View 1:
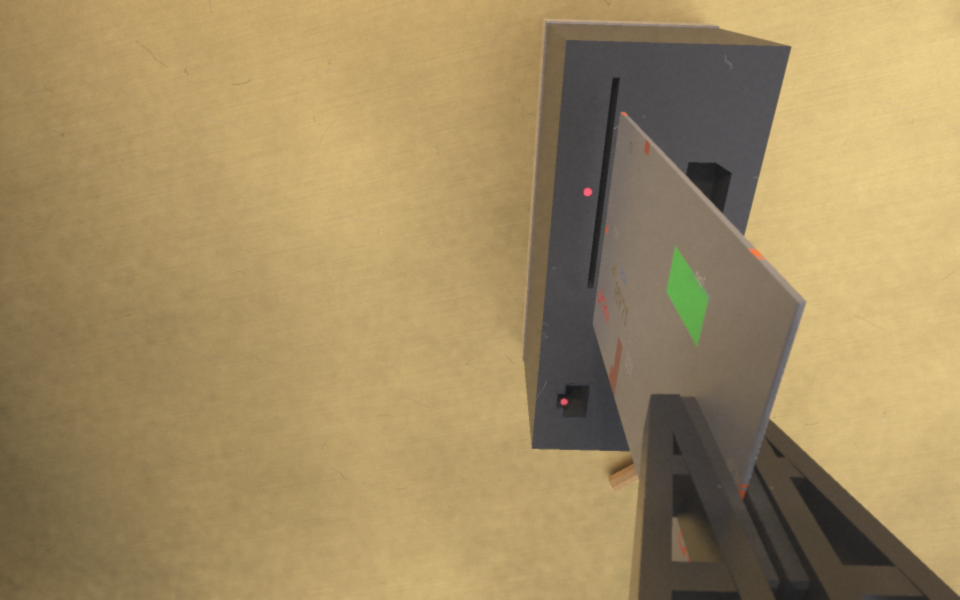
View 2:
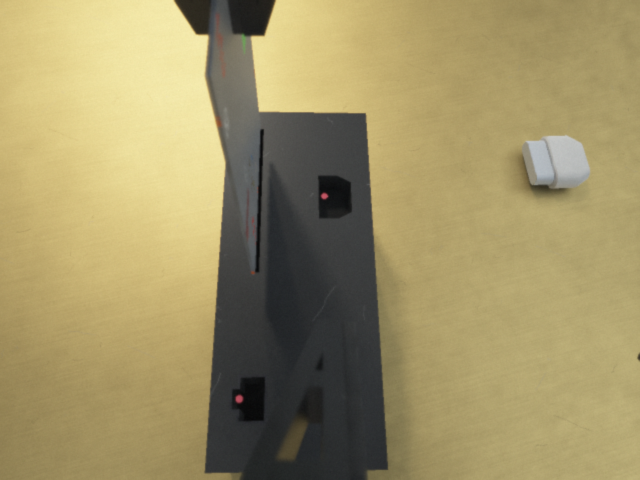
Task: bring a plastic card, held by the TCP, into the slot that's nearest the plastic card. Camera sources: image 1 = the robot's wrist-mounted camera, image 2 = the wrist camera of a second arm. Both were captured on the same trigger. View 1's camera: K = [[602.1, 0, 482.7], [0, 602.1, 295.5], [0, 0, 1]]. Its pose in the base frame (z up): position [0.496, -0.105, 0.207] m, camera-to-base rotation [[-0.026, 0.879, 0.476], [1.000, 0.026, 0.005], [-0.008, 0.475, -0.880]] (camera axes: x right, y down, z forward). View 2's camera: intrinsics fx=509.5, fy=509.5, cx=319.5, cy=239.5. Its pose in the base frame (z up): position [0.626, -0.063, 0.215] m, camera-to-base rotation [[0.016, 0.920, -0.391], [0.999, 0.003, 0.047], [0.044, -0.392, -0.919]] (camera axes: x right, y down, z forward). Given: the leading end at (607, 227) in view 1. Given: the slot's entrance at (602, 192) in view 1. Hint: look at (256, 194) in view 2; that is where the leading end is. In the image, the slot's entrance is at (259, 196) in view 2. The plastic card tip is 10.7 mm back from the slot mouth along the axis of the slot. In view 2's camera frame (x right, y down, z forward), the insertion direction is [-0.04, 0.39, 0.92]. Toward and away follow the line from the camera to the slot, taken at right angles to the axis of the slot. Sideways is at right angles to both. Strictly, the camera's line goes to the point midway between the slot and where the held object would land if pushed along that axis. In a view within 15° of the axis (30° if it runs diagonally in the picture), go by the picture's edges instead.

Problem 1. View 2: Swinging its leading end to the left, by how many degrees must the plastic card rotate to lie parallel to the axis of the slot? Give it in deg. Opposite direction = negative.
0

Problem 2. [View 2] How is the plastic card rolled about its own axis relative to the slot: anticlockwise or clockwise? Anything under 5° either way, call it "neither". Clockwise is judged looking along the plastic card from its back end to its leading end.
neither

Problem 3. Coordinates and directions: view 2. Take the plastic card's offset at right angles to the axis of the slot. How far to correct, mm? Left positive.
-0.8 mm

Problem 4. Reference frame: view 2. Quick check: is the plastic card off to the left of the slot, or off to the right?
It's off to the left.

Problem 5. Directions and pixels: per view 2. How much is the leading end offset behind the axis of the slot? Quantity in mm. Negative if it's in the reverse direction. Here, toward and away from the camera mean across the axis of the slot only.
-5.0

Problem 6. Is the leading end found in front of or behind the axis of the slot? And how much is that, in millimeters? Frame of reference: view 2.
In front, 5.0 mm
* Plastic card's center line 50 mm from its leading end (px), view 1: (658, 339)
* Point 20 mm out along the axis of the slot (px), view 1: (617, 221)
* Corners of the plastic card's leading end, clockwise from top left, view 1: (619, 118), (623, 118), (596, 318), (593, 318)
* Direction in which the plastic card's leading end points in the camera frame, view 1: [0.01, -0.48, 0.88]
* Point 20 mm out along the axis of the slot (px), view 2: (254, 165)
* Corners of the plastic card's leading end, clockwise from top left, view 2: (257, 127), (260, 127), (255, 270), (252, 270)
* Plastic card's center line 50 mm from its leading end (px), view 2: (241, 90)
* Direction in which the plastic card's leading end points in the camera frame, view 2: [-0.04, 0.39, 0.92]
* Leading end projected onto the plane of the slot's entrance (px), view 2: (258, 209)
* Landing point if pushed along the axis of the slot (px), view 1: (599, 211)
